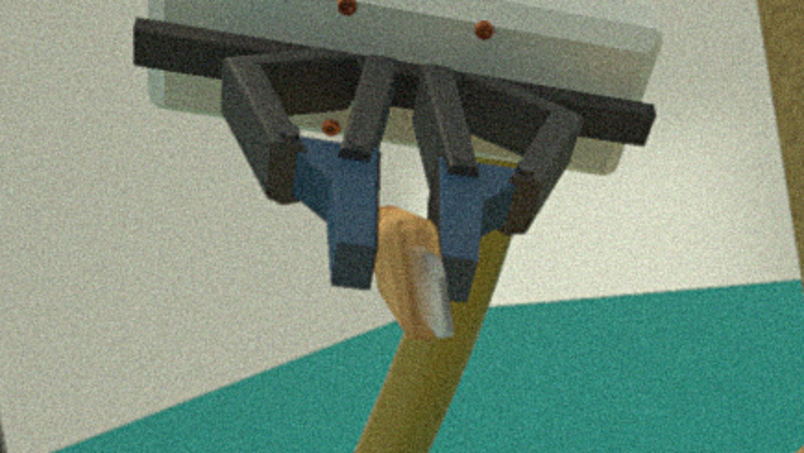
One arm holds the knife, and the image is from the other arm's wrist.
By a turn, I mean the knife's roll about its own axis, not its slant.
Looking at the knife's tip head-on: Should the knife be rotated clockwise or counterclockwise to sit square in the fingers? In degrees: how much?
16° clockwise
